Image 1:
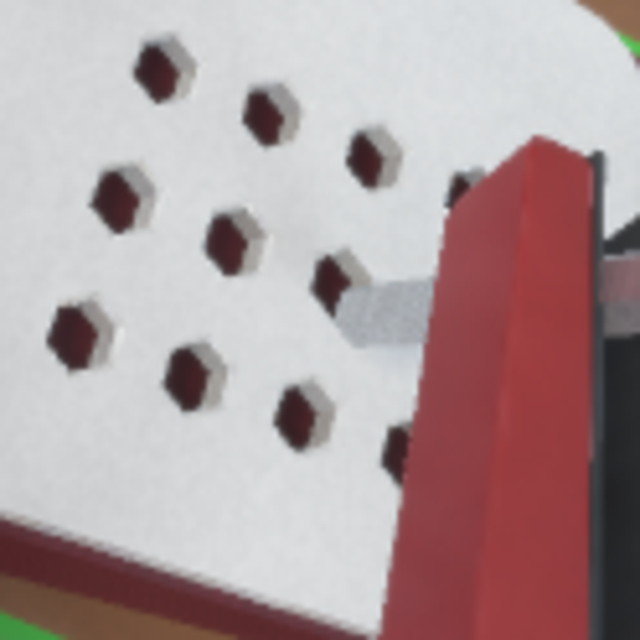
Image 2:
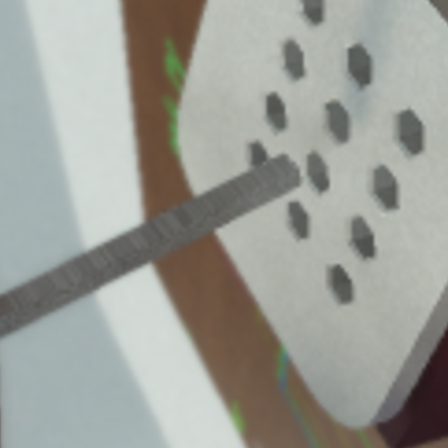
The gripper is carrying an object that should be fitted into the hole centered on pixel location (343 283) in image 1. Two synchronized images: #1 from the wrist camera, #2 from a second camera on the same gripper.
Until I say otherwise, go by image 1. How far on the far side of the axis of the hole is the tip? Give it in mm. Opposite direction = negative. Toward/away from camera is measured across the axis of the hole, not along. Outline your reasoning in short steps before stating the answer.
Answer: Image 1: tip at (361, 315), hole at (343, 283)
Image 2: tip at (290, 169), hole at (335, 121)
Let g be the gap along the axis, d the offset away from image 1's camera, and s the offset downward in image 1
s ≈ 2.4 mm
In image 1 it looks 0.7 mm out along the axis: 0.48 g + 0.88 d - 0.01 s = 0.7
In image 2 it looks 5.5 mm out along the axis: 0.86 g - 0.21 d - 0.46 s = 5.5
Solving: g = 7.0 mm, d = -3.0 mm
Final answer: -3.0
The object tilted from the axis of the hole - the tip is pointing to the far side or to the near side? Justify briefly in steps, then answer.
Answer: Tip at (361, 315)
30 mm back along its center line: (525, 301)
If it were straight, that would be at (613, 256)
The difference has a component of 89.1 px to the near side
At about 14.82 px/mm, that's 89.1 / 14.82 = 6.0 mm
Its rear end leans asin(6.0 / 30) = 12° that way, so its tip points to the far side
Final answer: far side
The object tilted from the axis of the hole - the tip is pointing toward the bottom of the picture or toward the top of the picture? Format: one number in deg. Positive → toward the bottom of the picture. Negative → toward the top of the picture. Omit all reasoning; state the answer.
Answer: -2
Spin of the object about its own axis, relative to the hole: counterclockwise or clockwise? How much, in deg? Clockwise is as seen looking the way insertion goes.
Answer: 0°
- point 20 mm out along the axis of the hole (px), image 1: (493, 244)
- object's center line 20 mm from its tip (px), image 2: (123, 254)
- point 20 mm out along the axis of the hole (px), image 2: (163, 163)
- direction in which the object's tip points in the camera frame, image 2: [0.88, -0.39, 0.27]
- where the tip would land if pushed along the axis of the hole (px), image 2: (349, 154)
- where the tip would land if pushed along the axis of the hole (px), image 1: (313, 327)
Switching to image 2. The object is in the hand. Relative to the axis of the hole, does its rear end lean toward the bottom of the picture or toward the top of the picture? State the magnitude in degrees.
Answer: 11° down
